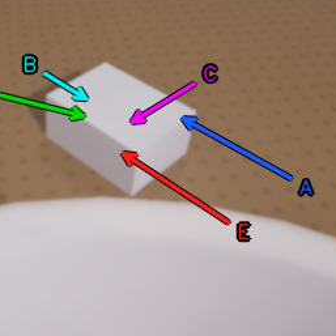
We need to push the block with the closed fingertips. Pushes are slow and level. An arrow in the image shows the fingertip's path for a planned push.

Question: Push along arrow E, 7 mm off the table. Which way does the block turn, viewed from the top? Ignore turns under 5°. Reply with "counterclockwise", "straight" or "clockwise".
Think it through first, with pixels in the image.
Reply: The push goes from (228, 222) to (124, 154).
In the image, it goes mostly left.
The center of mass is at (117, 124). Projected to the push's height, it's at (116, 129).
The push's line passes below the center of mass.
Pushing left, below the center of mass, turns it clockwise.
Answer: clockwise
